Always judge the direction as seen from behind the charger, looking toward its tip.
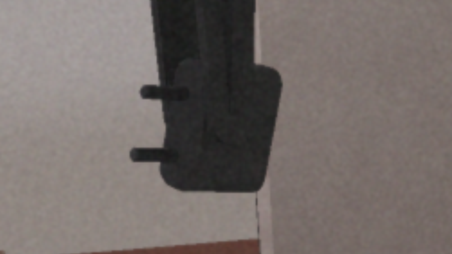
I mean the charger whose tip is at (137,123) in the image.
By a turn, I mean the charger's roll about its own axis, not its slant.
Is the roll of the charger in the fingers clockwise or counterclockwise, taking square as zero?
Counterclockwise
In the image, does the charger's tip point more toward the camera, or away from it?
Toward
